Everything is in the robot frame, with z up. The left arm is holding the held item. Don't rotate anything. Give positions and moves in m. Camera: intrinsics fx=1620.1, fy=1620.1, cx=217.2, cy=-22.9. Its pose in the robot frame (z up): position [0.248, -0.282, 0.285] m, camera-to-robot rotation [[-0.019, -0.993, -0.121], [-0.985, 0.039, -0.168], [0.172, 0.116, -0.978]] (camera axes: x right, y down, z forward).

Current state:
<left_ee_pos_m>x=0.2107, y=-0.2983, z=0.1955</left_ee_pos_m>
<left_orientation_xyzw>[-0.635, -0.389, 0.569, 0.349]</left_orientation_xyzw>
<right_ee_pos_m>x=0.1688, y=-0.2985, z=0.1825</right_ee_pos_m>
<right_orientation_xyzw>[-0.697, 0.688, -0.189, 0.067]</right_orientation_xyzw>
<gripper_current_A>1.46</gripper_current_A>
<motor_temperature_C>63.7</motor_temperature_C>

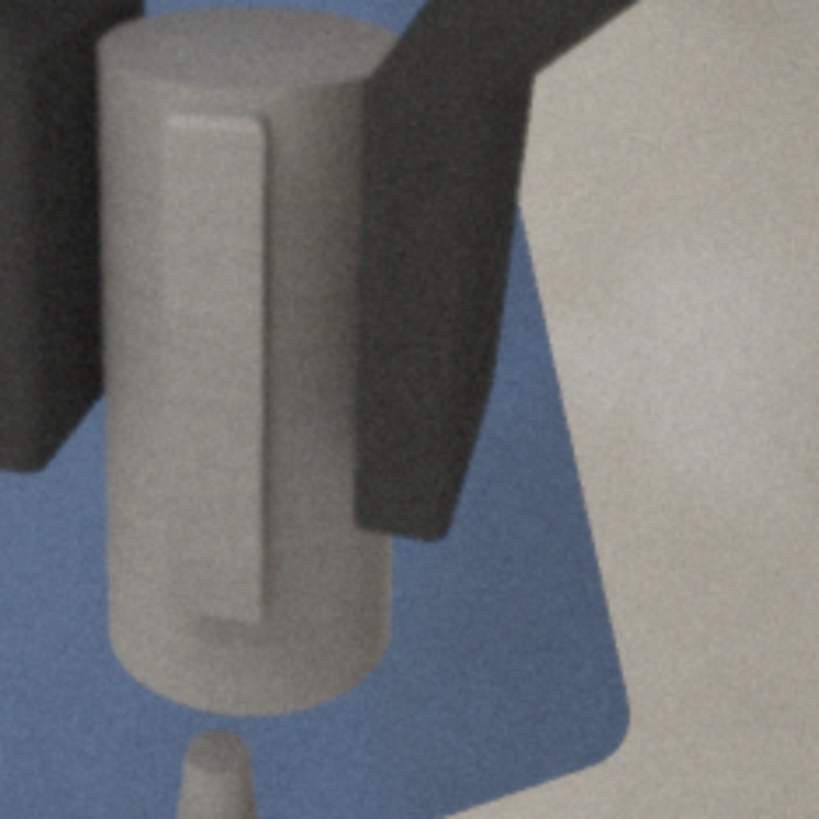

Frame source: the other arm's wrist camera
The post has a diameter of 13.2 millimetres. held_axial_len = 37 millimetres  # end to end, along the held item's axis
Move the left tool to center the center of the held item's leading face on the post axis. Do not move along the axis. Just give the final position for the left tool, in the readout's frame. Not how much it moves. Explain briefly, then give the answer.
Now at x=0.2107, y=-0.2983, z=0.1955
Move by x=0.0000, y=0.0020, z=-0.0001
x: 0.2107 + 0.0000 = 0.2107
y: -0.2983 + 0.0020 = -0.2963
z: 0.1955 - 0.0001 = 0.1954
Final answer: x=0.2107, y=-0.2963, z=0.1954
